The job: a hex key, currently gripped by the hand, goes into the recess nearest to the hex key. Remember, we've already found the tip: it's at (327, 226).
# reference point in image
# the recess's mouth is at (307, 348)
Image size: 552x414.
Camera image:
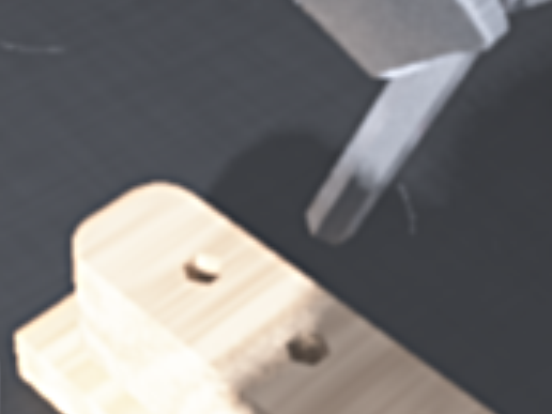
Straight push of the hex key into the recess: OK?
Not yet. Swing the hex key's rear end 17° to the left and 5° away from the viewer, pivoting on its tip. Shift the hex key 0.6 mm away from the viewer. Then slide it straight in.

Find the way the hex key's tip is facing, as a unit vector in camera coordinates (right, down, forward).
[-0.22, 0.46, 0.86]

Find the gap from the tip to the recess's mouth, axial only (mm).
22.5 mm

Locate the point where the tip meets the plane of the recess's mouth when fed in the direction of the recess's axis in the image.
(308, 352)
